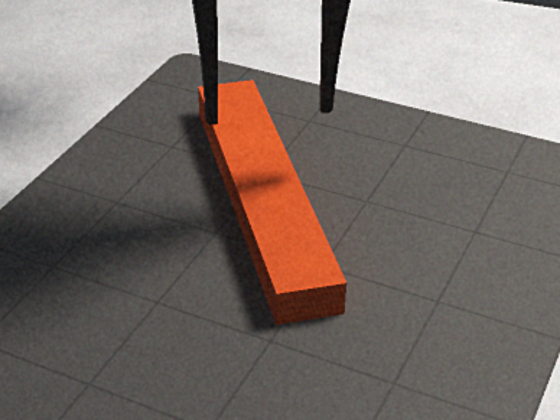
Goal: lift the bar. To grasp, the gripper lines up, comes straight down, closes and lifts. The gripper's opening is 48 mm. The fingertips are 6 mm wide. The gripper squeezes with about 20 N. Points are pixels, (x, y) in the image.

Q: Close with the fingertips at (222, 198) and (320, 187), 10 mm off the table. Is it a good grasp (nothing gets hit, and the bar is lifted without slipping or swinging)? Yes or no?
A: Yes
